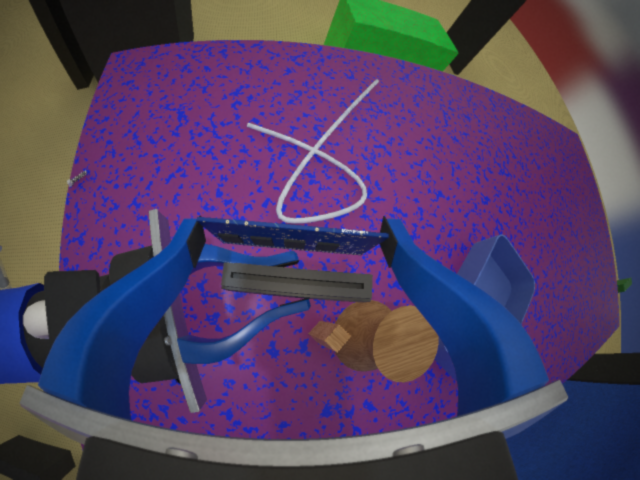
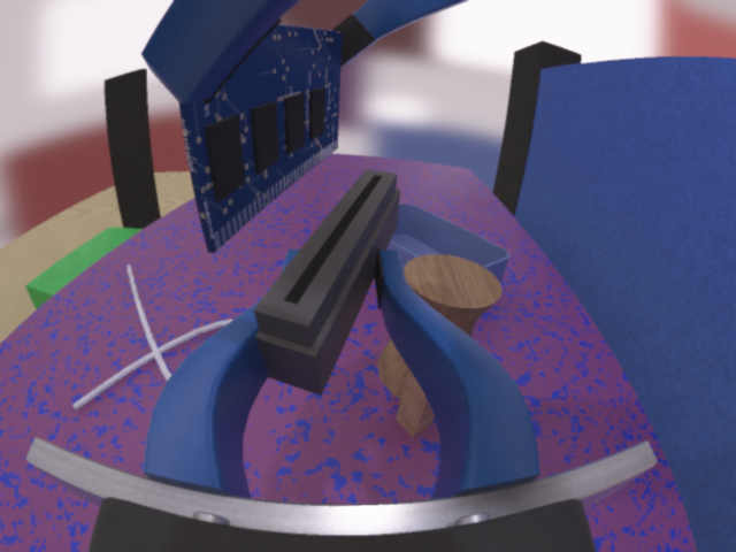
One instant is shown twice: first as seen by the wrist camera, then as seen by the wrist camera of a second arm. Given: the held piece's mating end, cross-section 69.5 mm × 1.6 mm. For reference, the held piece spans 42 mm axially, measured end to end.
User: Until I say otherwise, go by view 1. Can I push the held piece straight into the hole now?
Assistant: No. Swing the held piece's back end 2° toward the top of the picture, pivoting on its leading end. Move the held piece 2.8 mm right and 15.2 mm toward the bottom of the picture. Then slide it straight in.

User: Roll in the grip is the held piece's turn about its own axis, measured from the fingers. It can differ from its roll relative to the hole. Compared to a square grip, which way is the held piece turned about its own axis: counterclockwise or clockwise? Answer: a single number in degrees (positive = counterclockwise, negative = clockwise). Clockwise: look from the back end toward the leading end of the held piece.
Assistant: -5

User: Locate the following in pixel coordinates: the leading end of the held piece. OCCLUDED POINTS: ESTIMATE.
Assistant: (292, 248)

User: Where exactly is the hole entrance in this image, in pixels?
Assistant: (297, 281)

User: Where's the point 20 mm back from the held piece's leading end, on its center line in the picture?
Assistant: (292, 239)

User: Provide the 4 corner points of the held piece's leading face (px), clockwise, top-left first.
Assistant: (226, 240), (358, 252), (358, 255), (225, 243)

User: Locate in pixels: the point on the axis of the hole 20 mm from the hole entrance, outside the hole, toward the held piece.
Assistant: (297, 276)

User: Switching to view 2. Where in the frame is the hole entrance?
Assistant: (347, 219)

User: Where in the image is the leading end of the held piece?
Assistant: (290, 184)

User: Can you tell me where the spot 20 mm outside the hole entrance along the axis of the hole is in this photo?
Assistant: (346, 152)

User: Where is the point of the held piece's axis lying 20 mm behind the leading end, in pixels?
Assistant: (287, 112)

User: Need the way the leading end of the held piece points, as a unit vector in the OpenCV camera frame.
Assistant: [-0.05, 0.76, 0.65]

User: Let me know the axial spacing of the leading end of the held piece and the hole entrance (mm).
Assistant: 10.9

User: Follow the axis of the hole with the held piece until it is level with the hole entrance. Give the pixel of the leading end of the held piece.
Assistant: (294, 218)

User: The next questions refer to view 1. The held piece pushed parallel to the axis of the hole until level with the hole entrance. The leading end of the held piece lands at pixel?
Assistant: (292, 252)

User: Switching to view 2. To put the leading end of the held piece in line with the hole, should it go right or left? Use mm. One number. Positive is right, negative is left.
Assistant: 15.3

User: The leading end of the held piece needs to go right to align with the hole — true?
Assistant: Yes

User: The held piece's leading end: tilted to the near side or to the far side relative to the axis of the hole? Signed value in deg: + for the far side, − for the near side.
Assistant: 0

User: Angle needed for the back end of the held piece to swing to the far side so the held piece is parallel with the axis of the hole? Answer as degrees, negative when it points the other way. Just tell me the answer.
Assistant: 0
